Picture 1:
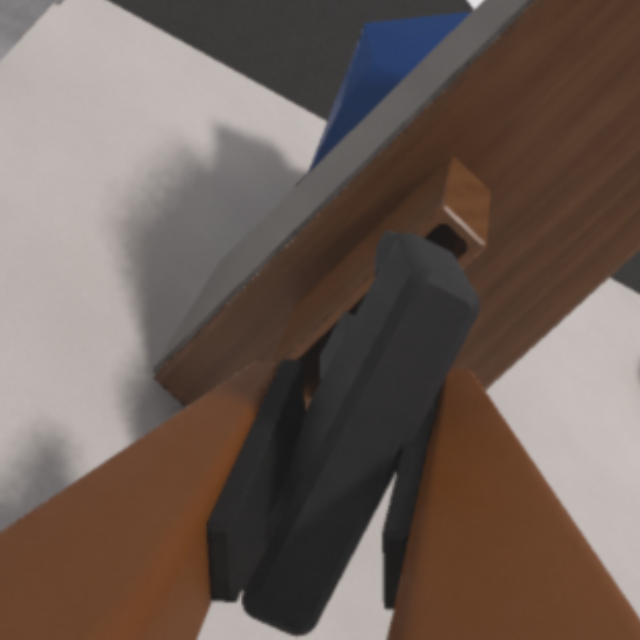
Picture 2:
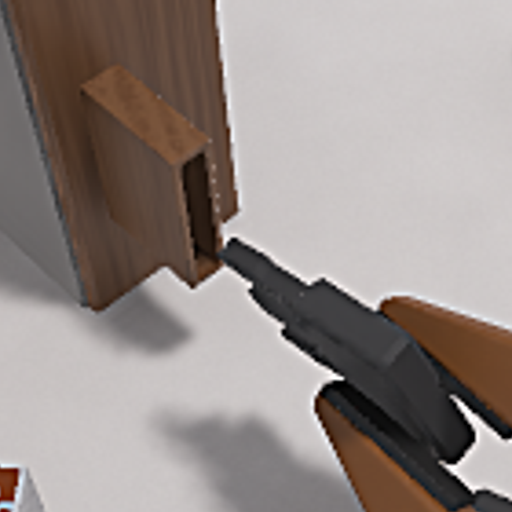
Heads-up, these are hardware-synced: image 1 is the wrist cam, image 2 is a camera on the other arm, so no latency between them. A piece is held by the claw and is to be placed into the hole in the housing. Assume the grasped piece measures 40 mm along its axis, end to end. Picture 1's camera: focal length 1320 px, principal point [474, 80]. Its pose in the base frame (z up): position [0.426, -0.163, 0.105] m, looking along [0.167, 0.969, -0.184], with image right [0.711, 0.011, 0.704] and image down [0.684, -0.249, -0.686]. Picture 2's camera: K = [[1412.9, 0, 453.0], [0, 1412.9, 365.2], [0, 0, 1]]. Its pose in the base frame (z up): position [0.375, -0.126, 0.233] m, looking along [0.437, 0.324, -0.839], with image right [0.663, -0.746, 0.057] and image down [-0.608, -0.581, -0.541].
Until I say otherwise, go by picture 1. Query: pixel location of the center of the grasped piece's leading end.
[347, 340]
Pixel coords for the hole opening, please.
[374, 312]
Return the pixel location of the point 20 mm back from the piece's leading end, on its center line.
[353, 390]
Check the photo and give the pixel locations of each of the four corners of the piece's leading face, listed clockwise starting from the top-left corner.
[385, 229], [416, 244], [309, 451], [277, 436]
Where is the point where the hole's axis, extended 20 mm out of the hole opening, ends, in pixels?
[355, 379]
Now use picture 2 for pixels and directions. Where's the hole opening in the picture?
[201, 218]
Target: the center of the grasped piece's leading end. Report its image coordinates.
[261, 290]
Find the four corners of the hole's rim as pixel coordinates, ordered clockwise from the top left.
[179, 166], [204, 149], [220, 265], [198, 281]
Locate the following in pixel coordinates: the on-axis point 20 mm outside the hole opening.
[281, 287]
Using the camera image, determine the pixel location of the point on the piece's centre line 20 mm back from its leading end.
[344, 346]
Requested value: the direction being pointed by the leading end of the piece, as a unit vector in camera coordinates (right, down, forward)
[-0.72, -0.46, 0.52]
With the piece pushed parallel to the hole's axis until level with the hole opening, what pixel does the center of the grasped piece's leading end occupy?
[181, 221]
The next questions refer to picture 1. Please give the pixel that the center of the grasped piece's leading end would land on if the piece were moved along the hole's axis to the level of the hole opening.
[367, 277]
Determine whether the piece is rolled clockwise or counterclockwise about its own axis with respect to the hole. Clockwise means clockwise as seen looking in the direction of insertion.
counterclockwise
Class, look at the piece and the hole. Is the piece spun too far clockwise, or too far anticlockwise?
anticlockwise
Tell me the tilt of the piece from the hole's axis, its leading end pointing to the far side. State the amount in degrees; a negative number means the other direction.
12
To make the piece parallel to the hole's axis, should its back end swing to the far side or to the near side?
far side
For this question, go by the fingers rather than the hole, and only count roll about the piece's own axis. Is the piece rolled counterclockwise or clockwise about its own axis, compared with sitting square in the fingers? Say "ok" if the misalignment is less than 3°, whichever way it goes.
clockwise
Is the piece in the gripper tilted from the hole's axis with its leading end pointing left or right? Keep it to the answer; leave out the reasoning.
left
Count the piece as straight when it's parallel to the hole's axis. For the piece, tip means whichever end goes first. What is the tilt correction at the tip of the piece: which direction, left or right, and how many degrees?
Right, 6°
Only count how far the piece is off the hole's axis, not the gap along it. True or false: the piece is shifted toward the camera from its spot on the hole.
True
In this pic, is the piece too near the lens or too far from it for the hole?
Too near
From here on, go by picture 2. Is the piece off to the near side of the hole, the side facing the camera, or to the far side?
near
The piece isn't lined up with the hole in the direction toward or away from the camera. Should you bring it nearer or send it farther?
Farther
